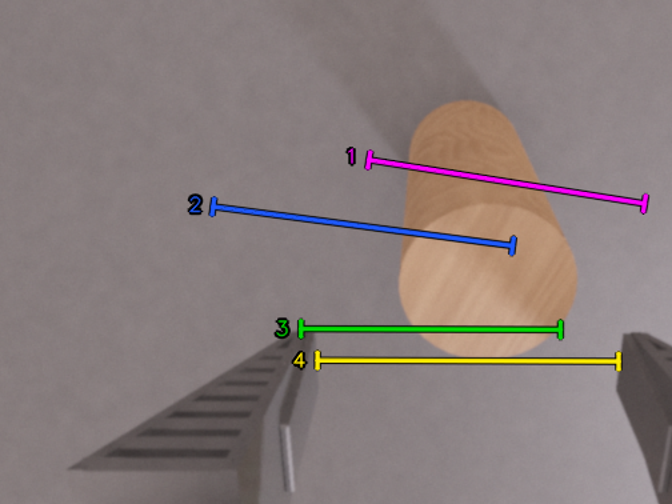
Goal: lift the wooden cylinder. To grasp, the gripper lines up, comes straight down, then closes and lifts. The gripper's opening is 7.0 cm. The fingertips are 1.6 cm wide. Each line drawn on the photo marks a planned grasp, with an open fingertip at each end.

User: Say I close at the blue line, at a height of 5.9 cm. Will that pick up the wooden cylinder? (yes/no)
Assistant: no
